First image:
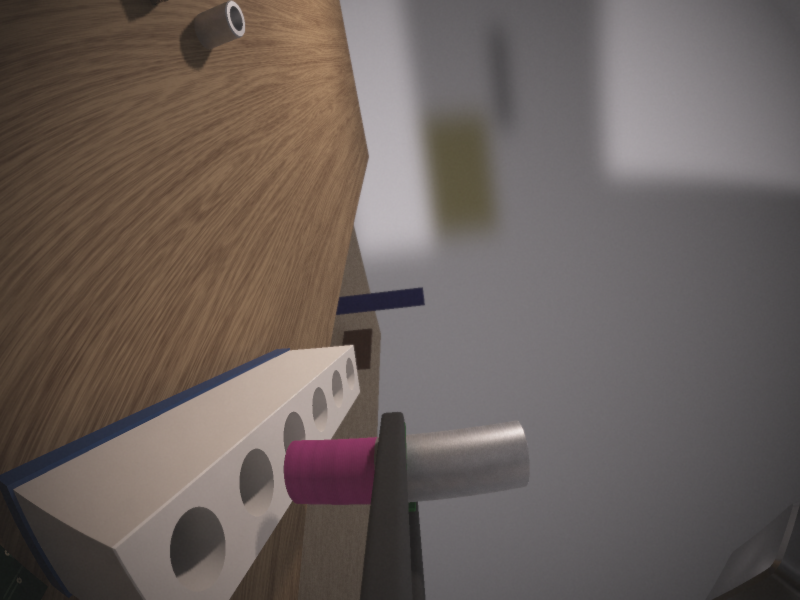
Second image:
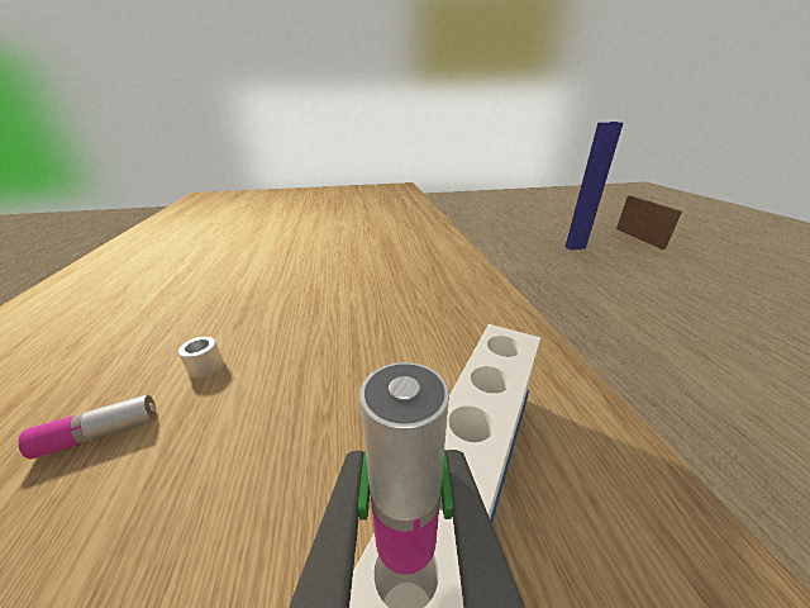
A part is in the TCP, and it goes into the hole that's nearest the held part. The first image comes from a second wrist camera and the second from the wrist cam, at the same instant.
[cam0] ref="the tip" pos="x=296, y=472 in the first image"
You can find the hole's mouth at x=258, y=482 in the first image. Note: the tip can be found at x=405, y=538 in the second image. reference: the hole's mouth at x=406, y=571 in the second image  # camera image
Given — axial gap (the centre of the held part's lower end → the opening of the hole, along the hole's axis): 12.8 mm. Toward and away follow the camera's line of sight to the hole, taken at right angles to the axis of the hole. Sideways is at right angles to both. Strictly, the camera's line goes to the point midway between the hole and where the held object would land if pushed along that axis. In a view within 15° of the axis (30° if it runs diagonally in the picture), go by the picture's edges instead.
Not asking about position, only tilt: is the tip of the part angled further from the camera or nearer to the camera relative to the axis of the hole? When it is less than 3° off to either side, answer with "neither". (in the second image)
neither

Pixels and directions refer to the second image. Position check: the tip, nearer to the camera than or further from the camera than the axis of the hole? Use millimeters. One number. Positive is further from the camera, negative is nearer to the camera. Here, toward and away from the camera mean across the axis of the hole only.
5
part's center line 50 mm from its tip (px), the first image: x=456, y=463
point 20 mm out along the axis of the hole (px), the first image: x=315, y=485
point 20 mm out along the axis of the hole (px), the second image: x=405, y=545
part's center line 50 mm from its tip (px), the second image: x=405, y=445
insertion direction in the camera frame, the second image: [0.01, 0.85, 0.53]
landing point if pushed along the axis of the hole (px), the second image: x=406, y=554
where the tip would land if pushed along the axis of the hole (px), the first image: x=261, y=470

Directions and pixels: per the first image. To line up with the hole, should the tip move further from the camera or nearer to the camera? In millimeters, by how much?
nearer, 3 mm

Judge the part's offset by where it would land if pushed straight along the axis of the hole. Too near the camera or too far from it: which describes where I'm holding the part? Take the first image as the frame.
Too far from it.
